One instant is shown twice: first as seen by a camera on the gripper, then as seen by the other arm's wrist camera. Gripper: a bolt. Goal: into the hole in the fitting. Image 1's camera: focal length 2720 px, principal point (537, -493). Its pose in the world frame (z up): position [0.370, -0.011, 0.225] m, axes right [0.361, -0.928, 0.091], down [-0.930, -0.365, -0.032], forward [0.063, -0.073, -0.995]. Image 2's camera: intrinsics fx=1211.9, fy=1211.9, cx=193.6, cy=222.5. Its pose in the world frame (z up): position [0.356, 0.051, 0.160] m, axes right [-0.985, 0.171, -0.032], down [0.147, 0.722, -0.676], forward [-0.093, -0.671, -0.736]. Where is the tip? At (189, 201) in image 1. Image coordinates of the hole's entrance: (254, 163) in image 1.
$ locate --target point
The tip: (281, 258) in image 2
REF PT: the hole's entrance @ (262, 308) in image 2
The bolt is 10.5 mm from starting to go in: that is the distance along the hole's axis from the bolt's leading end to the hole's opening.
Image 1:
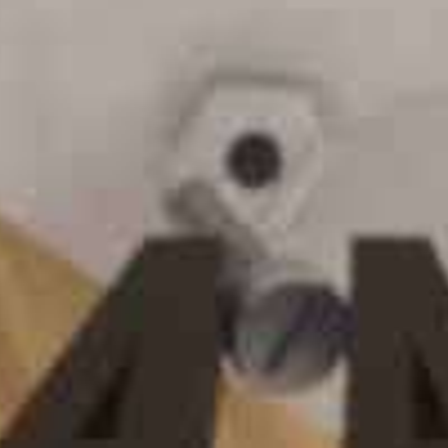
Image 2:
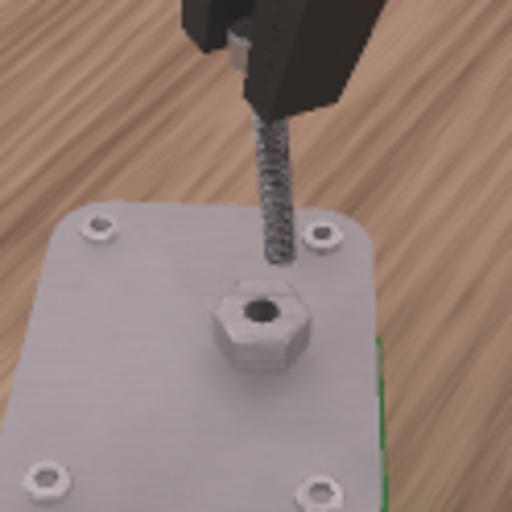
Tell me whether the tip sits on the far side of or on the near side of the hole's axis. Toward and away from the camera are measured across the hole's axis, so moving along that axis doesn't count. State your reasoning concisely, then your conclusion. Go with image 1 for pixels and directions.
Image 1: tip at (189, 201), hole at (254, 163)
Image 2: tip at (281, 258), hole at (262, 308)
Let g be the gap along the axis, d the offset away from image 1's camera, and s the offset to the right in image 1
s ≈ -3.9 mm
In image 1 it looks 1.0 mm out along the axis: 0.27 g + 0.96 d + 0.04 s = 1.0
In image 2 it looks 4.5 mm out along the axis: 0.7 g + 0.52 d + 0.5 s = 4.5
Solving: g = 10.5 mm, d = -1.8 mm
Answer: near side

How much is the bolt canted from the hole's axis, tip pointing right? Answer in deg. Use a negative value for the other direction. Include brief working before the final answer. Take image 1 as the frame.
Tip at (189, 201)
20 mm back along its center line: (277, 318)
If it were straight, that would be at (208, 322)
The difference has a component of 68.5 px right
At about 22.02 px/mm, that's 68.5 / 22.02 = 3.1 mm
Its back end leans asin(3.1 / 20) = 9° that way, so its tip points left
Answer: -9

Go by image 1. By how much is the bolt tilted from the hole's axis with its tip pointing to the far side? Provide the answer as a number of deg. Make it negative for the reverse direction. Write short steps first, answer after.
Tip at (189, 201)
20 mm back along its center line: (277, 318)
If it were straight, that would be at (208, 322)
The difference has a component of 14.5 px to the far side
At about 21.3 px/mm, that's 14.5 / 21.3 = 0.7 mm
Its back end leans asin(0.7 / 20) = 2° that way, so its tip points to the near side
Answer: -2

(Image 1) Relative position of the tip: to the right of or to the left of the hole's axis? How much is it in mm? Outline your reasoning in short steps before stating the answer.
Tip at (189, 201), hole at (254, 163)
Gap along the axis ≈ 10.5 mm
Pushed straight in, it lands at (181, 150)
Its miss has a component of 69.5 px left
Scale that way ≈ 17.75 px/mm
Offset = 69.5 / 17.75 = 3.9 mm
Answer: 3.9 mm left
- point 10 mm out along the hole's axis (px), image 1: (267, 212)
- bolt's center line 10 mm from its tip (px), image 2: (273, 163)
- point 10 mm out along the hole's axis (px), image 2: (263, 233)
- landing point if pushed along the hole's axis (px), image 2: (278, 339)

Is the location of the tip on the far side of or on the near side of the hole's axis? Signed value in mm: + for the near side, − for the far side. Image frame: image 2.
+3.9

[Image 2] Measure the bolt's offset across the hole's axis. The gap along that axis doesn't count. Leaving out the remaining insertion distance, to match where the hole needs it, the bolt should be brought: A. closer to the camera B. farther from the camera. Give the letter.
B
